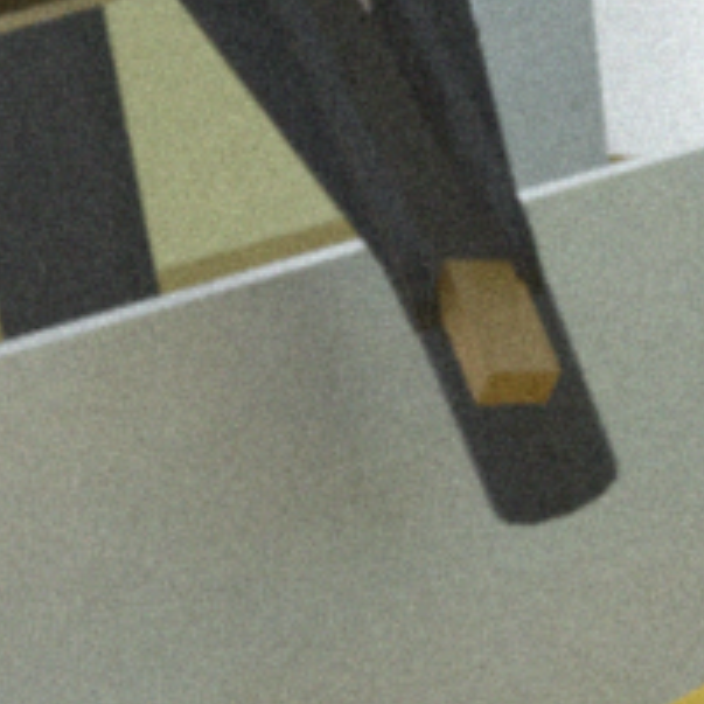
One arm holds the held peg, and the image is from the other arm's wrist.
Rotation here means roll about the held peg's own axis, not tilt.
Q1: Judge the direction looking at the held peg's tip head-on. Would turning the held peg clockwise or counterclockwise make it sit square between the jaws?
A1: counterclockwise
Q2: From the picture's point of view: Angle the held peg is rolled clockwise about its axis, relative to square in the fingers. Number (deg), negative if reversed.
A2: 23
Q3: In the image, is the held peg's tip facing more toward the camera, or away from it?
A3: toward
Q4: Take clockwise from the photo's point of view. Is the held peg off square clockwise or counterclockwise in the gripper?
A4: clockwise
